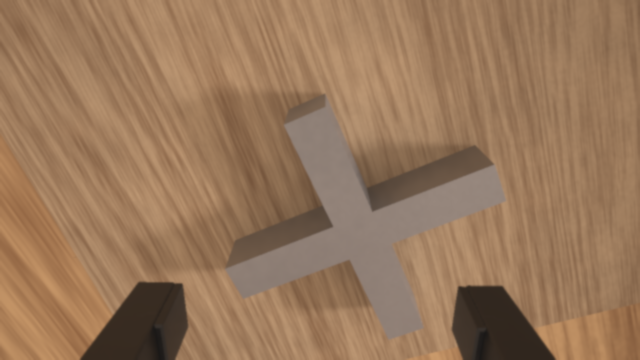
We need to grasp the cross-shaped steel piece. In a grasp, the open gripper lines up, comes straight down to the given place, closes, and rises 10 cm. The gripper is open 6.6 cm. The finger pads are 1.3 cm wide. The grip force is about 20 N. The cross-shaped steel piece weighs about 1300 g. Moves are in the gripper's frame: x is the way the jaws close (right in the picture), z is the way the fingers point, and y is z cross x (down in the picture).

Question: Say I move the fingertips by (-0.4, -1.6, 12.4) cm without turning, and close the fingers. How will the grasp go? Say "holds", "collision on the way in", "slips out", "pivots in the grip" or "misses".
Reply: pivots in the grip

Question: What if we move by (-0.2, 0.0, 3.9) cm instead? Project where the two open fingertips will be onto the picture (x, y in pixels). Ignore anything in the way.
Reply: (214, 228) and (416, 230)

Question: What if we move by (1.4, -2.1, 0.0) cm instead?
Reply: (237, 231) and (525, 234)

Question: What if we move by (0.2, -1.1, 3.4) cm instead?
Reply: (218, 203) and (433, 205)

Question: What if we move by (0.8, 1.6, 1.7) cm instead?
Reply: (234, 311) and (458, 313)
